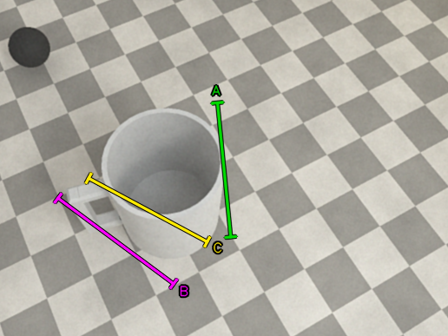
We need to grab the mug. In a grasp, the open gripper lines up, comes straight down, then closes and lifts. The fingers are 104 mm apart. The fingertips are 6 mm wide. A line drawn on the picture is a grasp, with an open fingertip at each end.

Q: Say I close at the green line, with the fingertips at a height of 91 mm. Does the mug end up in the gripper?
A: No.
